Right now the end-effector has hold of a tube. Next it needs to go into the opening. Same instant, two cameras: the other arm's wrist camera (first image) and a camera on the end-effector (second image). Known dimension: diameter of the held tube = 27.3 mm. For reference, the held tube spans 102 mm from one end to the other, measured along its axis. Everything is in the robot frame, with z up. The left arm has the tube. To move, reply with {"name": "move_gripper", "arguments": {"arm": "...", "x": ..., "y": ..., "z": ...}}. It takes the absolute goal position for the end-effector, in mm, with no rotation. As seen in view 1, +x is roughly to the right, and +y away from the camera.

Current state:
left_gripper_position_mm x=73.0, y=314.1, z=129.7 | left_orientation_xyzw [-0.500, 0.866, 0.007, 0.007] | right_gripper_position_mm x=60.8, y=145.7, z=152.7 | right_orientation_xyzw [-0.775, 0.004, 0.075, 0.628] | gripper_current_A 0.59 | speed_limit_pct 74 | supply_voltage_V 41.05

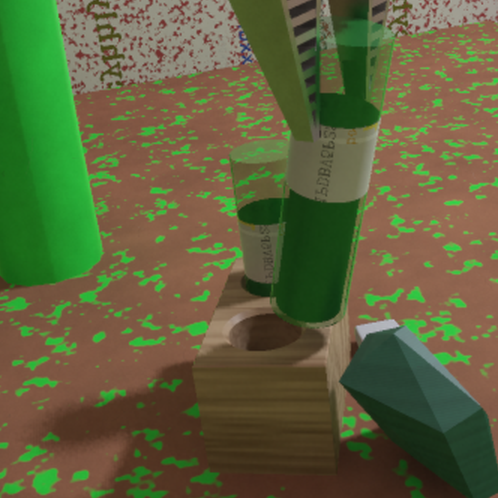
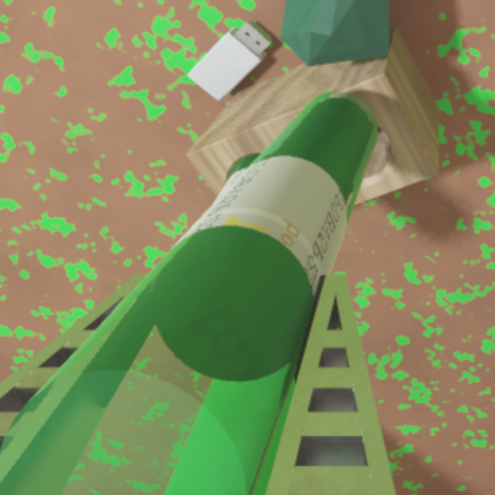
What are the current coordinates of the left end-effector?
x=73.0, y=314.1, z=129.7
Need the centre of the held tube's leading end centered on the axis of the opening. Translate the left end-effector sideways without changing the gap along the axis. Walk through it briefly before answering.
Now at x=73.0, y=314.1, z=129.7
Move by x=-17.4, y=7.4, z=0.0
x: 73.0 - 17.4 = 55.6
y: 314.1 + 7.4 = 321.5
z: 129.7 + 0.0 = 129.7
=> {"name": "move_gripper", "arguments": {"arm": "left", "x": 55.6, "y": 321.5, "z": 129.7}}
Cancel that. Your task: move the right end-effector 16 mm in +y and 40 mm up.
{"name": "move_gripper", "arguments": {"arm": "right", "x": 60.8, "y": 161.7, "z": 192.7}}
